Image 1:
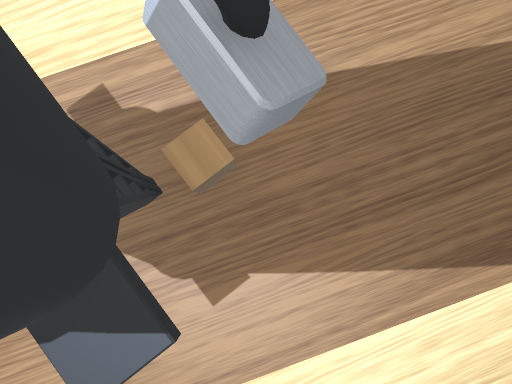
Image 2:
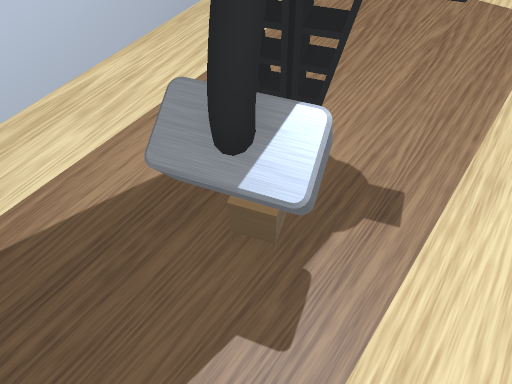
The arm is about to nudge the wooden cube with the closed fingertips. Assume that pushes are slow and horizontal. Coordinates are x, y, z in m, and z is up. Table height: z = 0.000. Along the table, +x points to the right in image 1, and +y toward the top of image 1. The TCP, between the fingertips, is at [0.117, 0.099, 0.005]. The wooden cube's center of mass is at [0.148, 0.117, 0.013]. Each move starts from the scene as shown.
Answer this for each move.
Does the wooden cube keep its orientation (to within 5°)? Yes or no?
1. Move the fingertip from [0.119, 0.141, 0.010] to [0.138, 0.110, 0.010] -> No
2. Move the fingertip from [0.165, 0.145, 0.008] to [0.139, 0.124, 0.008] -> No
